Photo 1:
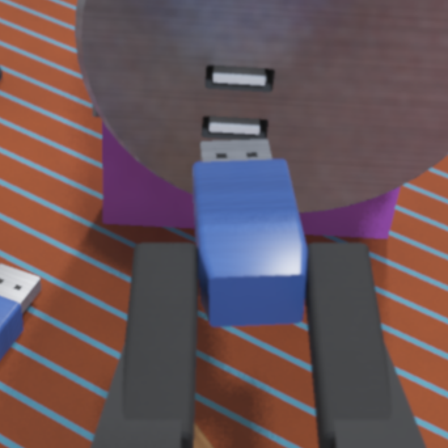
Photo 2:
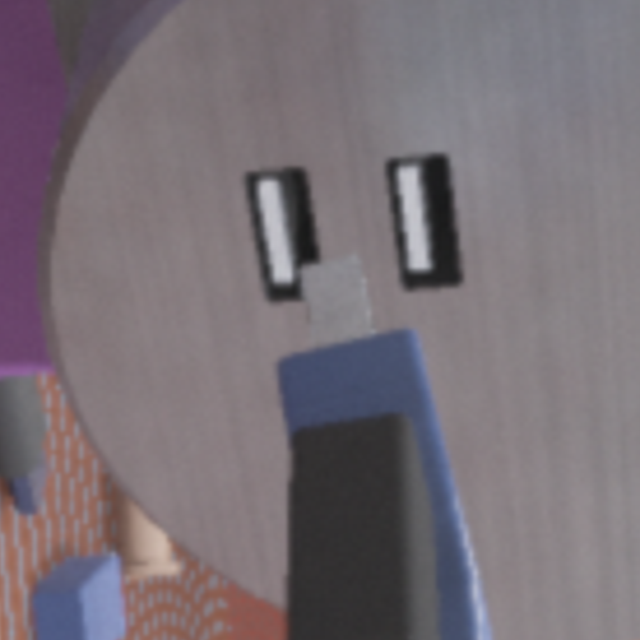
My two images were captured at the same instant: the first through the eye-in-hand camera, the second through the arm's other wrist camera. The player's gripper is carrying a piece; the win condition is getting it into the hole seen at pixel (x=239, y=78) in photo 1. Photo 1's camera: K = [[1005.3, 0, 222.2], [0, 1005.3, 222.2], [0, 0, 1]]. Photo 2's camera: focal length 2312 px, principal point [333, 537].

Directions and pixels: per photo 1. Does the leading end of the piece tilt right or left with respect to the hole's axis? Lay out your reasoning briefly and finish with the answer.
Leading end at [234, 150]
30 mm back along its center line: [248, 245]
If it were straight, that would be at [235, 267]
The difference has a component of 13.3 px right
At about 6.45 px/mm, that's 13.3 / 6.45 = 2.1 mm
Its back end leans asin(2.1 / 30) = 4° that way, so its leading end points left
=> left
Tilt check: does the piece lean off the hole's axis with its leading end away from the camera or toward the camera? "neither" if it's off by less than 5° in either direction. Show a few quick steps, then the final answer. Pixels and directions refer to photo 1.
Leading end at [234, 150]
30 mm back along its center line: [248, 245]
If it were straight, that would be at [235, 267]
The difference has a component of 20.2 px toward the camera
At about 4.68 px/mm, that's 20.2 / 4.68 = 4.3 mm
Its back end leans asin(4.3 / 30) = 8° that way, so its leading end points away from the camera
=> away
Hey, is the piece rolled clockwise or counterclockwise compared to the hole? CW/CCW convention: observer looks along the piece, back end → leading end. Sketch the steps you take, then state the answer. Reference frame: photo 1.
Across its leading end, its midline runs from [200, 151] to [267, 149]
Matched to the hole, that would run from [200, 149] to [267, 151]
So it's rolled about 4° counterclockwise
=> counterclockwise
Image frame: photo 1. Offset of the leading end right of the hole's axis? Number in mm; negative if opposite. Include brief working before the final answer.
Leading end at [234, 150], hole at [239, 78]
Gap along the axis ≈ 13.9 mm
Pushed straight in, it lands at [233, 106]
Its miss has a component of 6.2 px left
Scale that way ≈ 5.34 px/mm
Offset = 6.2 / 5.34 = 1.2 mm
=> -1.2
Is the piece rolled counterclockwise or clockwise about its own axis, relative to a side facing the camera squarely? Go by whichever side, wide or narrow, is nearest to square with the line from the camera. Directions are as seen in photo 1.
clockwise
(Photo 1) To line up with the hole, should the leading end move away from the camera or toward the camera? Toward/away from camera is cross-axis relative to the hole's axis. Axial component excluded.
toward
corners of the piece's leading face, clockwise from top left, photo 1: [200, 140], [267, 138], [267, 160], [200, 162]
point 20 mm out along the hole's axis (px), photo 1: [240, 144]
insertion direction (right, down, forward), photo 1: [0.00, -0.66, 0.75]
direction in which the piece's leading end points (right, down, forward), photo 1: [-0.06, -0.55, 0.84]
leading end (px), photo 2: [342, 321]
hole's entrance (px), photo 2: [424, 223]
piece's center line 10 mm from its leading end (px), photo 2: [359, 403]
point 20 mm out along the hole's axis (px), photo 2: [423, 368]
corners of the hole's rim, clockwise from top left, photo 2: [383, 158], [449, 152], [464, 286], [401, 292]
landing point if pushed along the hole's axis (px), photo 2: [348, 224]
